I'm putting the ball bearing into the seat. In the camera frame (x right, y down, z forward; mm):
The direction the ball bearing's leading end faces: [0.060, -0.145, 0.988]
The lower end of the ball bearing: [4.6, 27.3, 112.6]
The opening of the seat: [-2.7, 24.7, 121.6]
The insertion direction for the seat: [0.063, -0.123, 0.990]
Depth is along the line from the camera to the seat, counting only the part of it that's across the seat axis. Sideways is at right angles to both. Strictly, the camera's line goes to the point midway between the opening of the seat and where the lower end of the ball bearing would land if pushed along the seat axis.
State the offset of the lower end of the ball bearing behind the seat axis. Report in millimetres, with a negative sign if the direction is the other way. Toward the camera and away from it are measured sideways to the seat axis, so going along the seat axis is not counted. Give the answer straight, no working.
0
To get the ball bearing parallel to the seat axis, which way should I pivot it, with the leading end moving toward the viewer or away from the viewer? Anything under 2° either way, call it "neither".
neither
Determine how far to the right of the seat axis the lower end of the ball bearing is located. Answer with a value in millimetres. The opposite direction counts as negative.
8
